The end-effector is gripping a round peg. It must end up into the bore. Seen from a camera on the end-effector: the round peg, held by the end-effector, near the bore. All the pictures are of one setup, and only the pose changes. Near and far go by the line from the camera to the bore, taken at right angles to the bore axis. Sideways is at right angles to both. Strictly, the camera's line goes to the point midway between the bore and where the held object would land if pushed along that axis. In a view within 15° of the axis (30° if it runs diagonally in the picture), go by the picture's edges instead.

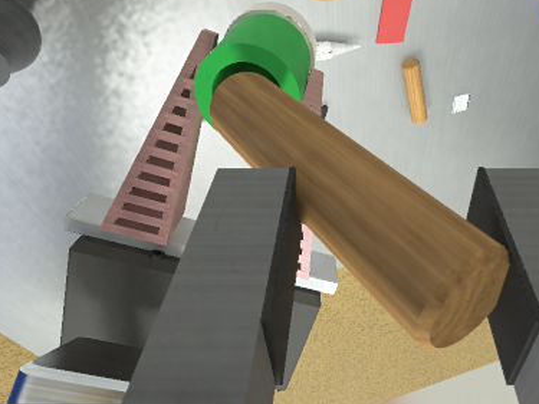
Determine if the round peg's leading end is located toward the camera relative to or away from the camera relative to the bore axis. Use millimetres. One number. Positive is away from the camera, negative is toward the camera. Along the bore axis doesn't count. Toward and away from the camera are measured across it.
0.0
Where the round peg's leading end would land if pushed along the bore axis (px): (247, 98)
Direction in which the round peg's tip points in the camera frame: [-0.57, -0.52, 0.64]

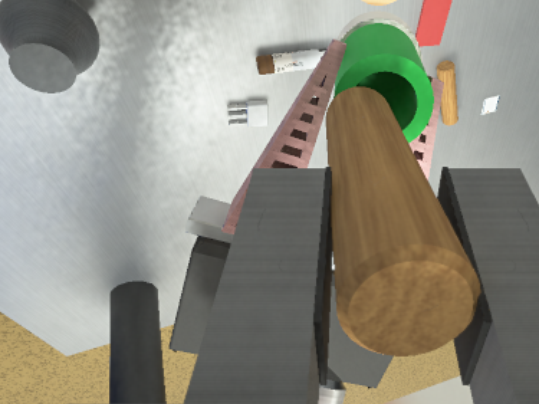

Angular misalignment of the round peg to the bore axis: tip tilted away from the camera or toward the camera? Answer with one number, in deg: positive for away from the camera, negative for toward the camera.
+5

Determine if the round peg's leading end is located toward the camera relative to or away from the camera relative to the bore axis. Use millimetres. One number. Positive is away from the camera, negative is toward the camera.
+2.7
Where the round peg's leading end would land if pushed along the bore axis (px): (358, 117)
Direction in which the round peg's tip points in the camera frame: [-0.07, -0.50, 0.86]

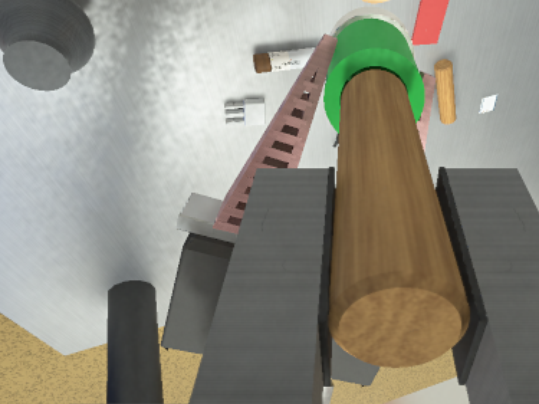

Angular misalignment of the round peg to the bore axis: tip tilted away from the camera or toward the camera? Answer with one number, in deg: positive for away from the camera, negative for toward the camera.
0

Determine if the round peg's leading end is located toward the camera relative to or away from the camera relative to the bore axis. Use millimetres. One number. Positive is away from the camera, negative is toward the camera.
0.0
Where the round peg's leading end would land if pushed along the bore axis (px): (374, 100)
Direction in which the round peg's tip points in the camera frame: [0.00, -0.59, 0.81]

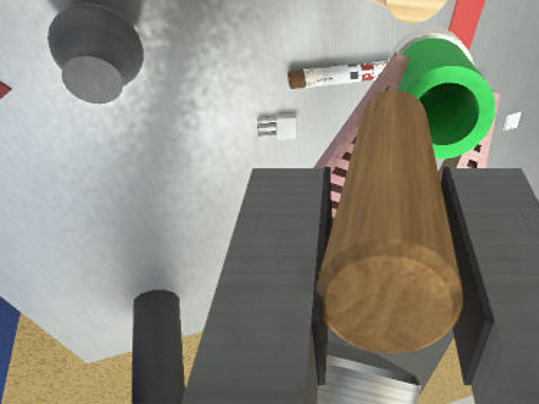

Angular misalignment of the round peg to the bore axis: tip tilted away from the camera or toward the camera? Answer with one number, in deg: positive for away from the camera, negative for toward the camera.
+6
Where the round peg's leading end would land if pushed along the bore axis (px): (393, 115)
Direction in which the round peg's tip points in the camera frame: [0.09, -0.49, 0.87]

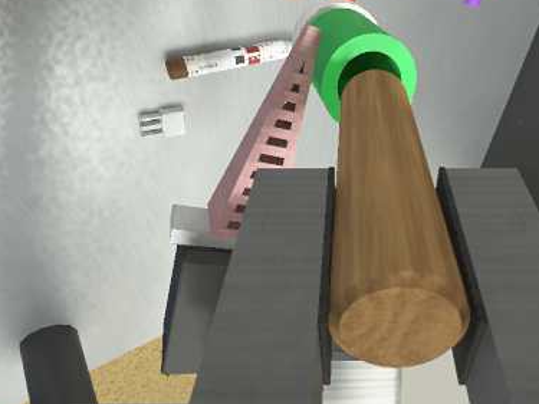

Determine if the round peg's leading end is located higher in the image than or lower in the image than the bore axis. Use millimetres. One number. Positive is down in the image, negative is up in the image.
+2.3
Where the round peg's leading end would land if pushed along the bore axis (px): (367, 93)
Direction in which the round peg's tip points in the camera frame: [0.00, -0.59, 0.81]

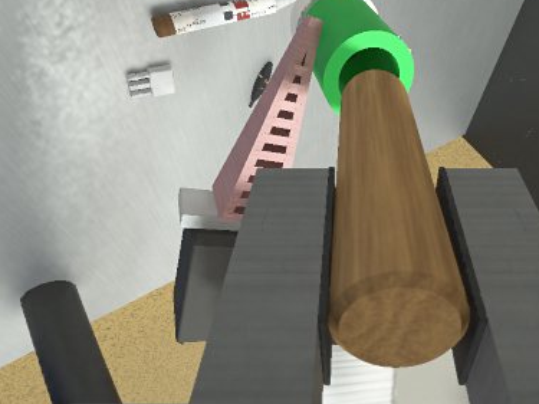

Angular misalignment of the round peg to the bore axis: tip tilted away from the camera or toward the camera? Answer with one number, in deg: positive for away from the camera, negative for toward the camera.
+15
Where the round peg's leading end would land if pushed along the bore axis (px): (361, 82)
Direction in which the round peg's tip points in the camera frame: [0.00, -0.59, 0.81]

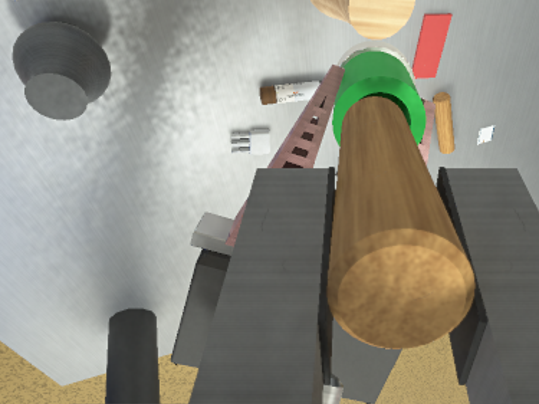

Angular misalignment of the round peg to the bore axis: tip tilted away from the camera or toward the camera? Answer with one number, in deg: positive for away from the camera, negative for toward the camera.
+5

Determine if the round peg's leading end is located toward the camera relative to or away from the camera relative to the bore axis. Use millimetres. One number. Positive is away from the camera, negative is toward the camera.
-1.4
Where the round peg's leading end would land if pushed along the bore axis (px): (372, 120)
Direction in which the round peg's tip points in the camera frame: [0.00, -0.45, 0.89]
